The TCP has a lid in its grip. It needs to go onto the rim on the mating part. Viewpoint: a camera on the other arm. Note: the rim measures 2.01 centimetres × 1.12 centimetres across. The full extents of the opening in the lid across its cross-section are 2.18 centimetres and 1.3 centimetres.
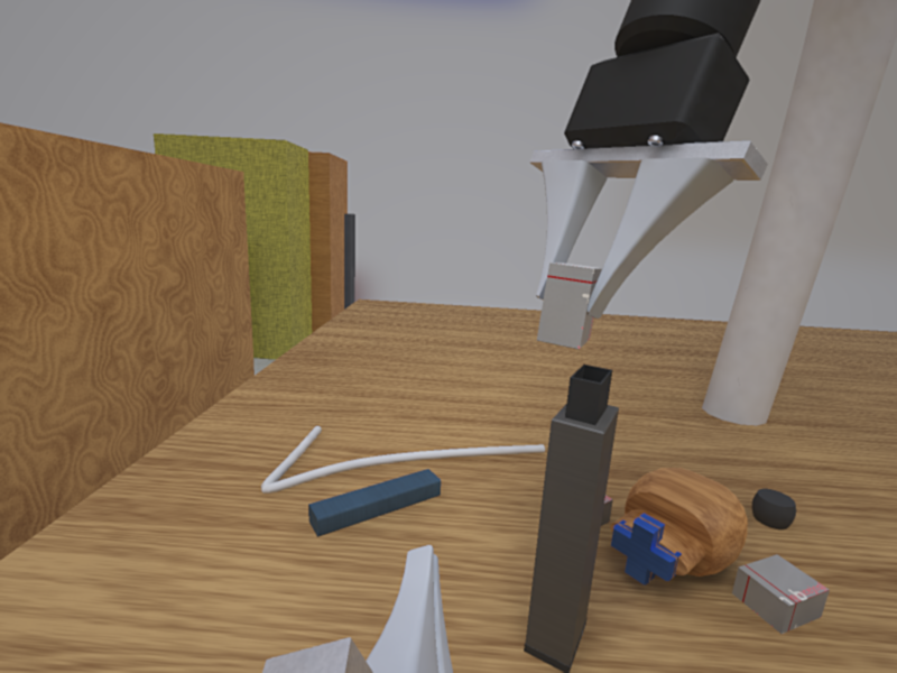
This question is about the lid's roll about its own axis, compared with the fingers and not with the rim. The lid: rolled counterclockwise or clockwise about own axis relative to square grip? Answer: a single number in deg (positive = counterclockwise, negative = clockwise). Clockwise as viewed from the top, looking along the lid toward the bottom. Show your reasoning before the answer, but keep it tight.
Across its bottom, its midline runs from (544,336) to (584,344)
Square in the fingers, that would run from (549,335) to (579,345)
So it's rolled about 32° counterclockwise
Final answer: 32
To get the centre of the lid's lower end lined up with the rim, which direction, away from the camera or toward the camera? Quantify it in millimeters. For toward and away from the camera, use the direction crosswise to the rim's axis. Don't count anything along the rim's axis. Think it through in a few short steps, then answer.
Bottom at (564,340), rim at (592,373)
Gap along the axis ≈ 9.5 mm
Pushed straight on, it lands at (561,363)
Its miss has a component of 5.8 px away from the camera
Scale that way ≈ 0.76 px/mm
Offset = 5.8 / 0.76 = 7.6 mm
Final answer: Toward, 7.6 mm
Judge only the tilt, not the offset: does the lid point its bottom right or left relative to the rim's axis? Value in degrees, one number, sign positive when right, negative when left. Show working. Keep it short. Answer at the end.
Bottom at (564,340)
20 mm back along its center line: (573,289)
If it were straight, that would be at (570,289)
The difference has a component of 2.9 px right
At about 2.7 px/mm, that's 2.9 / 2.7 = 1.1 mm
Its top leans asin(1.1 / 20) = 3° that way, so its bottom points left
Final answer: -3
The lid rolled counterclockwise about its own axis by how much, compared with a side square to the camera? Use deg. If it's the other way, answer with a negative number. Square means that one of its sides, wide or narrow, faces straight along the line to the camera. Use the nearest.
-10
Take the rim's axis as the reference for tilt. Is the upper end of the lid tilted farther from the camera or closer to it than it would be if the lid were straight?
farther
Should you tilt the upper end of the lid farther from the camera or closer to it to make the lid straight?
closer
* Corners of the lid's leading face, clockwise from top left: (536,340), (551,332), (589,339), (579,349)
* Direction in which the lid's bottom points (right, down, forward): [-0.12, 0.97, 0.20]
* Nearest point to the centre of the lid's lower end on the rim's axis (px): (595,349)
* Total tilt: 5°
